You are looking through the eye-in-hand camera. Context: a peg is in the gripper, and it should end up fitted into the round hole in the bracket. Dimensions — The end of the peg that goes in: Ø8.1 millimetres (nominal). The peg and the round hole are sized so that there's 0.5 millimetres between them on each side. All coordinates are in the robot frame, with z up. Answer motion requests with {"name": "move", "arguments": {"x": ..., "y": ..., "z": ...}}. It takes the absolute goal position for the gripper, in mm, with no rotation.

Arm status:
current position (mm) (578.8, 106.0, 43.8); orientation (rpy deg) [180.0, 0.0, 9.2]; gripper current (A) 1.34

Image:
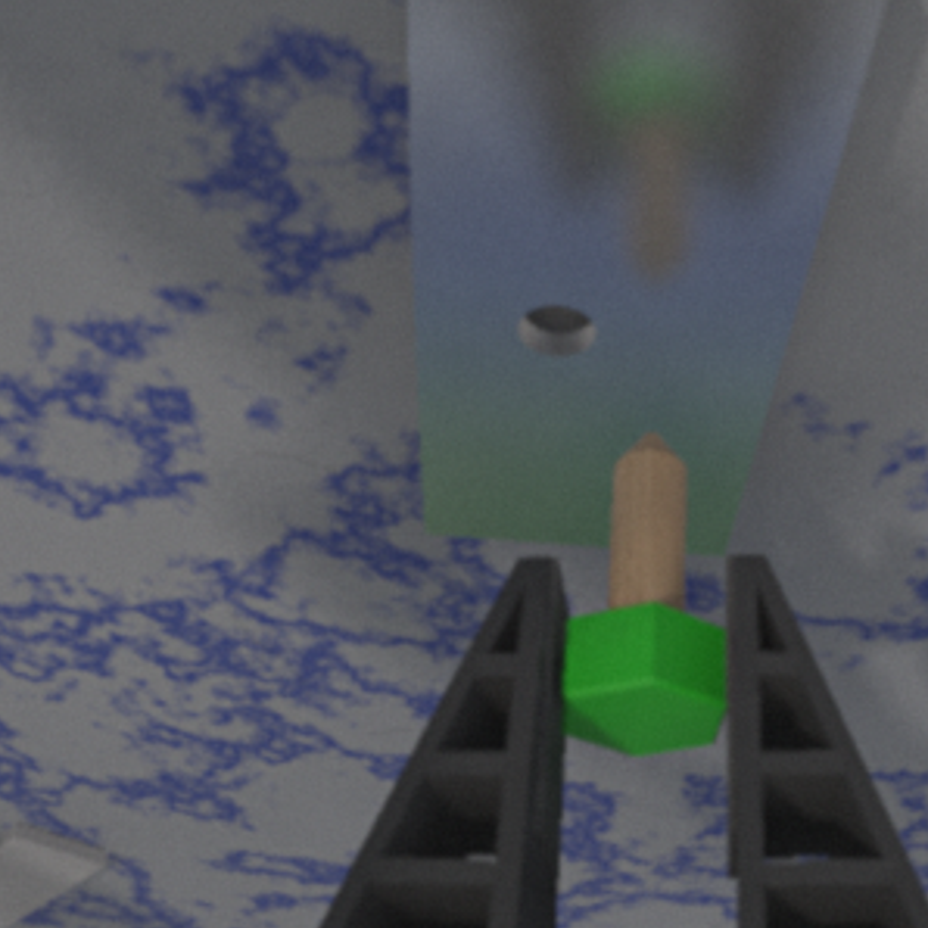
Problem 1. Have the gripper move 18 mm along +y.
{"name": "move", "arguments": {"x": 578.8, "y": 124.0, "z": 43.8}}
